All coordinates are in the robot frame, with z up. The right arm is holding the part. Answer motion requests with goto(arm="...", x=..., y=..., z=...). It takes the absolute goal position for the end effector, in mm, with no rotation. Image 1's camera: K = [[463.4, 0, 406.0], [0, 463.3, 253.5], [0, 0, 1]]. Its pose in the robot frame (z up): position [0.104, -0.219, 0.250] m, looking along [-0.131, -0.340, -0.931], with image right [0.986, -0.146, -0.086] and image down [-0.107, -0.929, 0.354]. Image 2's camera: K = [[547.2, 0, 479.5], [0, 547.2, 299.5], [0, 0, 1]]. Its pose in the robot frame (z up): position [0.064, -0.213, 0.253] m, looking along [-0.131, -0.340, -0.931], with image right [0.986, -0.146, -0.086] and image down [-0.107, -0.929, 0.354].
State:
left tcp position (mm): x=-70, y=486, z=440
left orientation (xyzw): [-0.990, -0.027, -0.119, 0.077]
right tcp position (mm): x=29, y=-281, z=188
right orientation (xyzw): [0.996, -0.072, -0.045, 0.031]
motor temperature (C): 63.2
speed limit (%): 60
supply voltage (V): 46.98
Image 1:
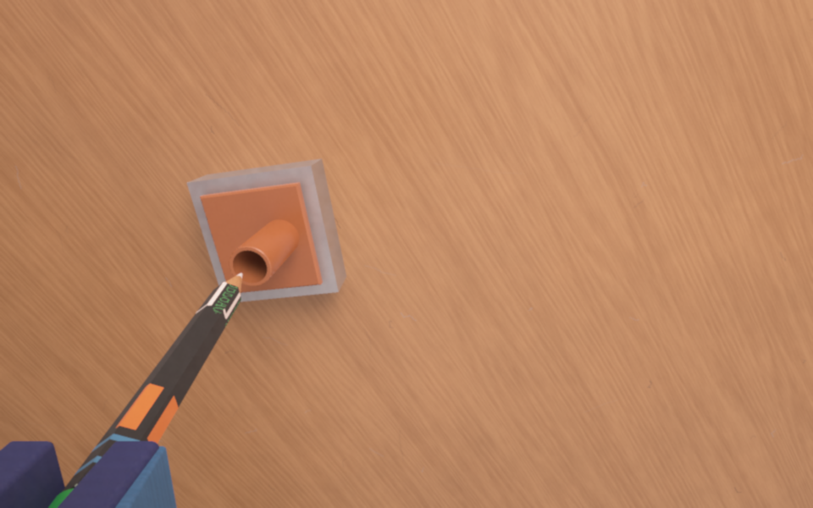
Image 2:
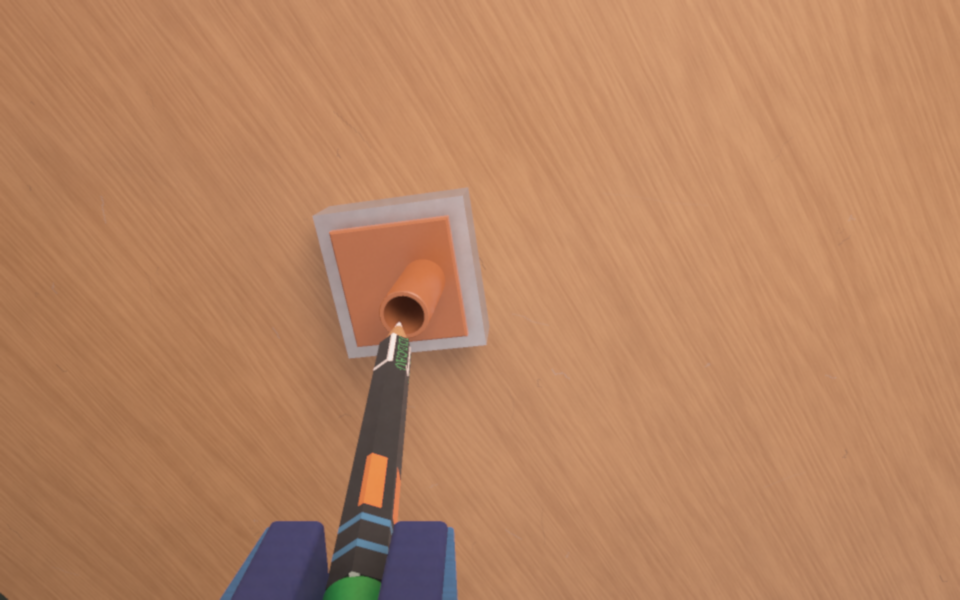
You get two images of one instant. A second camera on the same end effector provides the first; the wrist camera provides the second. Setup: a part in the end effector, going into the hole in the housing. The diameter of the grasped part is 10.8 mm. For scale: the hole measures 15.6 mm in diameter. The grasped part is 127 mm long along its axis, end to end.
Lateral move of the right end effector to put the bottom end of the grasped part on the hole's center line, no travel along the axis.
goto(arm="right", x=28, y=-282, z=188)
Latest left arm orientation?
[-0.990, -0.027, -0.119, 0.077]
